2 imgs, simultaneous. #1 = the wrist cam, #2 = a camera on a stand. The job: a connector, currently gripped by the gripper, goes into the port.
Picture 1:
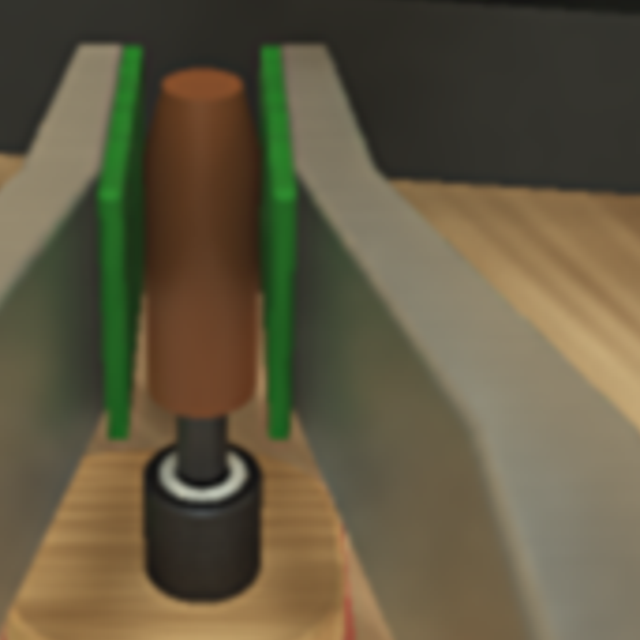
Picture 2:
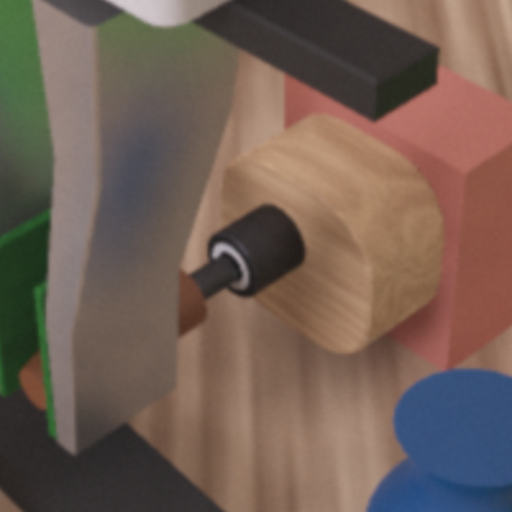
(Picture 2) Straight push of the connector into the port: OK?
Yes. It's lined up and straight, so push it straight in.
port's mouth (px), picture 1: (202, 472)
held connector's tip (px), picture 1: (201, 472)
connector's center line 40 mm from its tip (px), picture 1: (202, 126)
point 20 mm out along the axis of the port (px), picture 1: (202, 309)
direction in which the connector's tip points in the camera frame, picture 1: [-0.01, 0.92, 0.39]
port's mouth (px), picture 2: (230, 266)
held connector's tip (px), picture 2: (230, 266)
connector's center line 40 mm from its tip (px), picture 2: (54, 376)
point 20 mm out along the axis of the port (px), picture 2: (145, 320)
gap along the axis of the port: 0 mm
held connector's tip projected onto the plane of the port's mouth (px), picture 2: (231, 266)
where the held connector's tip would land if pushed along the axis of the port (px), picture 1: (201, 473)
